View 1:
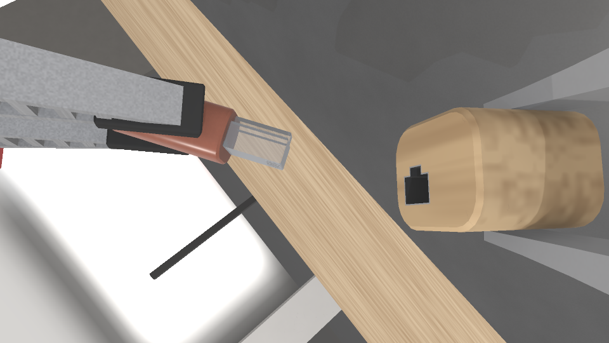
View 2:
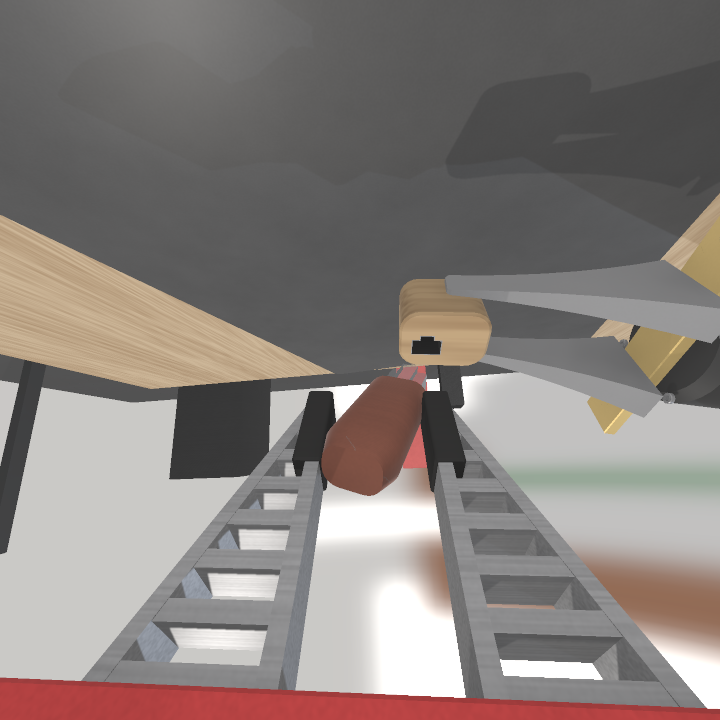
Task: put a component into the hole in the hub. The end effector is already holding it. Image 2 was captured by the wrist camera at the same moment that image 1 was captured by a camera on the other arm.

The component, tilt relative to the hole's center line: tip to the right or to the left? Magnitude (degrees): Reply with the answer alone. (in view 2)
right, 12.8°
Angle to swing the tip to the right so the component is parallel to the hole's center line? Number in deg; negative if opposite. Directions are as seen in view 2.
-12.8
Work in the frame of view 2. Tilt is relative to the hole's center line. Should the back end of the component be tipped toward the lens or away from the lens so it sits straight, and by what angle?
Away from the lens, 21.2°
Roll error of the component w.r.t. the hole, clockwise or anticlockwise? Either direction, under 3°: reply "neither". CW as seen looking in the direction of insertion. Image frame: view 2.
neither
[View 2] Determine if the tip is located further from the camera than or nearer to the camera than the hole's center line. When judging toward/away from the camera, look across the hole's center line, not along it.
nearer
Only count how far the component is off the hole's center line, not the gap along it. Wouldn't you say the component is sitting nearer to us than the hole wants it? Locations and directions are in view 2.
Yes
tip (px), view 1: (285, 155)
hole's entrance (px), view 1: (416, 189)
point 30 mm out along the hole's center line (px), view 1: (301, 190)
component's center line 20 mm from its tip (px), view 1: (211, 132)
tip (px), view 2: (409, 379)
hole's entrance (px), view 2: (426, 347)
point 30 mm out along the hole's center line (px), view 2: (431, 397)
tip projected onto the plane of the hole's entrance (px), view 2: (407, 328)
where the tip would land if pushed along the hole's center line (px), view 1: (399, 155)
